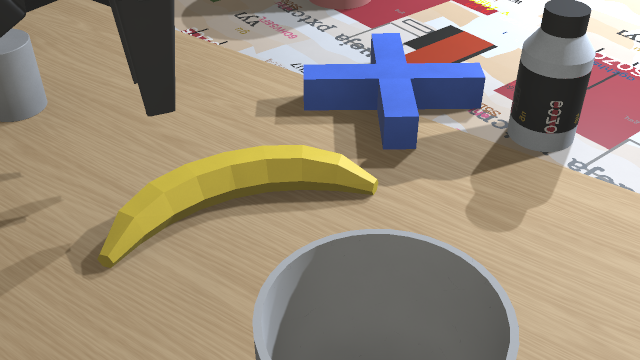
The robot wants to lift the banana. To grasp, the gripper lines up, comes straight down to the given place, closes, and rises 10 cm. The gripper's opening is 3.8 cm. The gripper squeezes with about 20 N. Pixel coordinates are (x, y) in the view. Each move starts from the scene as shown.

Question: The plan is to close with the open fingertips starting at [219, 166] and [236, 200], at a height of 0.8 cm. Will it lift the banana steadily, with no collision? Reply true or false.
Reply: true

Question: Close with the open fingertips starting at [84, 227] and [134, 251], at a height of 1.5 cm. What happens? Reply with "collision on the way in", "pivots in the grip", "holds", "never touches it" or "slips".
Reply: slips

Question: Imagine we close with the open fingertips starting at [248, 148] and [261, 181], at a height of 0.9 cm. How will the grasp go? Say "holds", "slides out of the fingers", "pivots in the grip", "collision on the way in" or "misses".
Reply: collision on the way in

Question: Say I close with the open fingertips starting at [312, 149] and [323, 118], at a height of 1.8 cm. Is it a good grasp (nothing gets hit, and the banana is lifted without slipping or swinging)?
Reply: No

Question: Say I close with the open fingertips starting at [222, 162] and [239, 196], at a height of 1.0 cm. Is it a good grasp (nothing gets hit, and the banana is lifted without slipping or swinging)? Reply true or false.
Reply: true

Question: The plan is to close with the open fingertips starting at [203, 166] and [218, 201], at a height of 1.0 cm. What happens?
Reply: It's held firmly, and lifts cleanly.
